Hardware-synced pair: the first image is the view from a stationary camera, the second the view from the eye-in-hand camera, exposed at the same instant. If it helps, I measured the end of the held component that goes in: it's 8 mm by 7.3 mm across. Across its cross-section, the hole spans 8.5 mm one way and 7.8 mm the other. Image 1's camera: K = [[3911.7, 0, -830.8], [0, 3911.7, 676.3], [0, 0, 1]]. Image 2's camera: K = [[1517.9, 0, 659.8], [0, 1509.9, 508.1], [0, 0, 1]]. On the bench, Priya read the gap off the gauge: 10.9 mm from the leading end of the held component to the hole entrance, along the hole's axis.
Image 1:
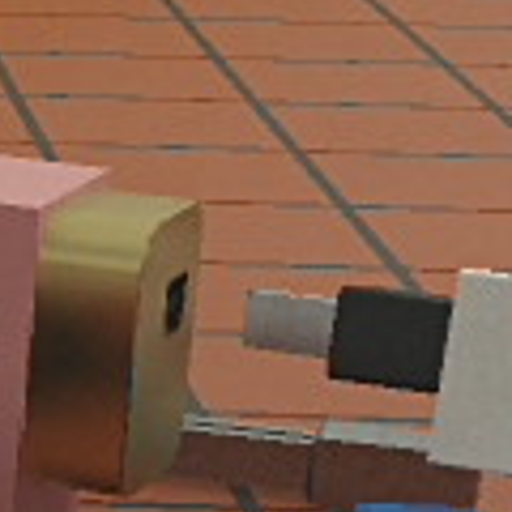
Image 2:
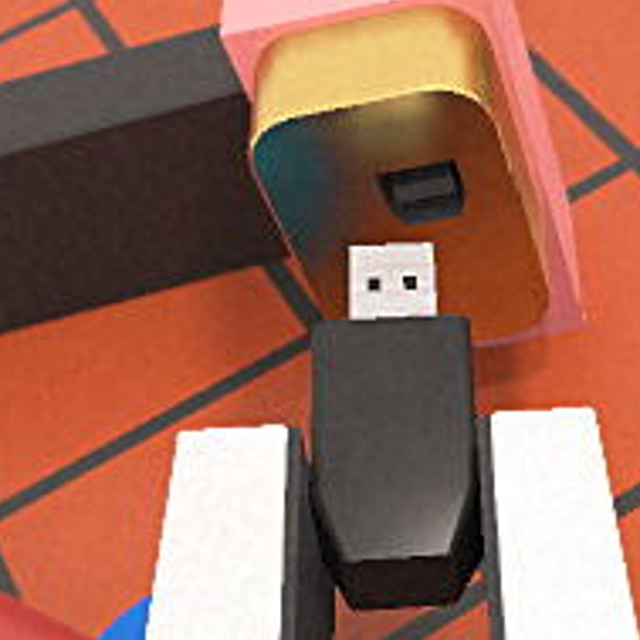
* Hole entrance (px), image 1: x=175, y=305
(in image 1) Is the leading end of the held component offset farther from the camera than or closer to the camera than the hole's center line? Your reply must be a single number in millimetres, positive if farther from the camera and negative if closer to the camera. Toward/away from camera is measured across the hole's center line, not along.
-3.3
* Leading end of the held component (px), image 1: x=251, y=317
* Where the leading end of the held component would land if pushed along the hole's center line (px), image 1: x=167, y=306
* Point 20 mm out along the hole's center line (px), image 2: x=430, y=332
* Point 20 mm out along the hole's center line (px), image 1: x=328, y=326
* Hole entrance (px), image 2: x=424, y=194
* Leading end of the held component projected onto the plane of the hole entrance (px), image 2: x=392, y=197
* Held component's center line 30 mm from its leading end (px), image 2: x=399, y=505
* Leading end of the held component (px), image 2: x=394, y=269
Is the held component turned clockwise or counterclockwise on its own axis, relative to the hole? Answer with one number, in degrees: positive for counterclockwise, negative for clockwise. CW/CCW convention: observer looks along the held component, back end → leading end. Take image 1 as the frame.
-12
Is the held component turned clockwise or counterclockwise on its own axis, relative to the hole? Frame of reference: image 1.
Clockwise
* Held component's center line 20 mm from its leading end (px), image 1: x=408, y=340
